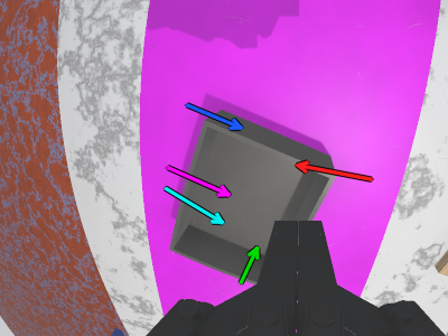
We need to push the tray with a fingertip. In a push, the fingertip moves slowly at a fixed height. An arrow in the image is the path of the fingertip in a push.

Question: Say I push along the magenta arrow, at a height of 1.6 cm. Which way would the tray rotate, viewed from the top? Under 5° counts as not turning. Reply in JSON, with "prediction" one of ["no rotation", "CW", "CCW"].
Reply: {"prediction": "no rotation"}
